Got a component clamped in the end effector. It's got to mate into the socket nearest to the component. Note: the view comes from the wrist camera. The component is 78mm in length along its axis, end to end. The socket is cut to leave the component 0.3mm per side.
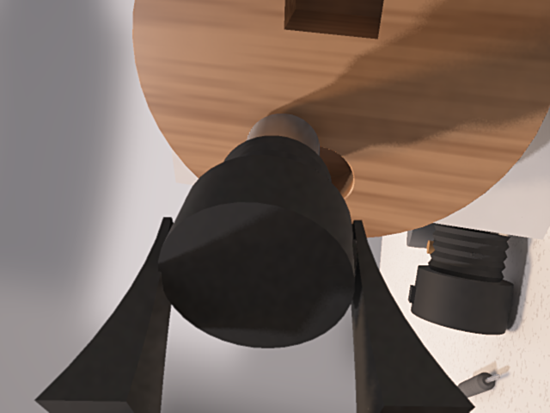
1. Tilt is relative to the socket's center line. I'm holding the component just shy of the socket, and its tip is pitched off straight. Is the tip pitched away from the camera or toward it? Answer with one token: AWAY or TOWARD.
AWAY
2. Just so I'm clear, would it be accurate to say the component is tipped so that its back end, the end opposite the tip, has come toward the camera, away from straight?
Yes
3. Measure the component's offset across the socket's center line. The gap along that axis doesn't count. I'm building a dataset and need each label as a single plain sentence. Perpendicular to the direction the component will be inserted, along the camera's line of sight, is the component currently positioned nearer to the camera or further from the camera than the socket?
It is positioned nearer to the camera.
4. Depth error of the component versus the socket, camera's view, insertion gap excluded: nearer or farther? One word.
nearer
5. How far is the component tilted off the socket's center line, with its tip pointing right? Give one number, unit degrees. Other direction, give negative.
-5
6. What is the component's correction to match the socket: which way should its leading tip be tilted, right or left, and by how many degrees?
Right, 5 degrees
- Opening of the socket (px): (317, 177)
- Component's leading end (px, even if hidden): (283, 146)
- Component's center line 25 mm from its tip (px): (276, 178)
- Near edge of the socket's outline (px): (327, 149)
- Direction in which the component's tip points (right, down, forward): [0.10, -0.53, 0.84]
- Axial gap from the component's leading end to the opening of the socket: 2.8 mm
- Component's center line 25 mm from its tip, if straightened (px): (268, 186)
